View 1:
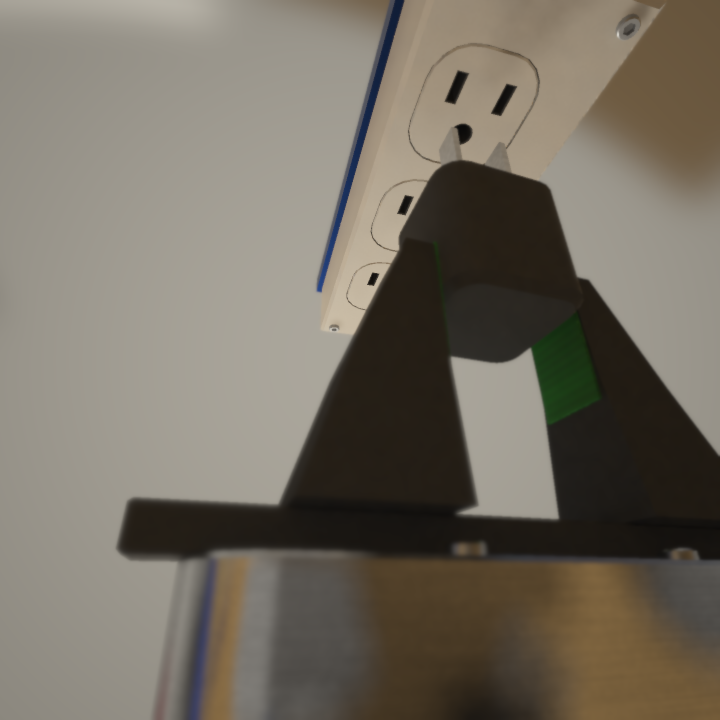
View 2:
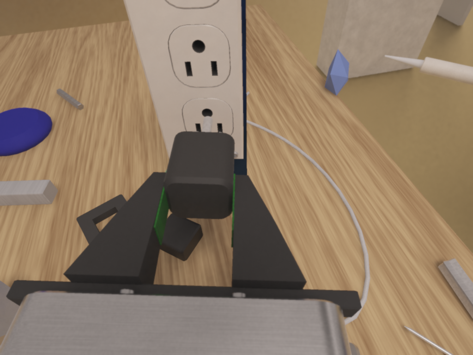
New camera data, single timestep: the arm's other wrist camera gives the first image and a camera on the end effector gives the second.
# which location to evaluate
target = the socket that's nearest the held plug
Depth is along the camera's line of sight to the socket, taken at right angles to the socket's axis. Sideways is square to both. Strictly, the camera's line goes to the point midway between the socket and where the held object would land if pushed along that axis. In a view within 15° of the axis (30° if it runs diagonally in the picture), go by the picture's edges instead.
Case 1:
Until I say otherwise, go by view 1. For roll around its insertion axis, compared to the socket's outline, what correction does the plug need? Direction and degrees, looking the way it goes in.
Counterclockwise 4°
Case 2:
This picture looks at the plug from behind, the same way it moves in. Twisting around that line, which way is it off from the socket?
Clockwise.
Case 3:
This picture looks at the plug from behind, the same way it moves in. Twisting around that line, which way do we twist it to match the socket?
Counterclockwise.
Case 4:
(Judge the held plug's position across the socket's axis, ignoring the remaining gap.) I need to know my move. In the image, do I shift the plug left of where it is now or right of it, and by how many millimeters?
Right of it, 5 mm
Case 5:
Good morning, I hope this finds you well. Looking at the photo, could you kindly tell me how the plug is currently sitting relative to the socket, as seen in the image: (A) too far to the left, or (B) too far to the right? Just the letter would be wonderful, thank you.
A
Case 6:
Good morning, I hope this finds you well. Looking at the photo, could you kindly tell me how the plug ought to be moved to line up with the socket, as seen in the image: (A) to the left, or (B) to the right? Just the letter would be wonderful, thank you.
B
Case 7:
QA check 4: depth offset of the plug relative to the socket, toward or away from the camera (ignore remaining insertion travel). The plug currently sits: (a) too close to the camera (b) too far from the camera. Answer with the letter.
b
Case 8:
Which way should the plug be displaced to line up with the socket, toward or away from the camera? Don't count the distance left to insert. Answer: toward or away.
toward
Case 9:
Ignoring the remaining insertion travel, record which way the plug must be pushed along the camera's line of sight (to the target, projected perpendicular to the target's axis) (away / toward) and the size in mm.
Toward, 3 mm
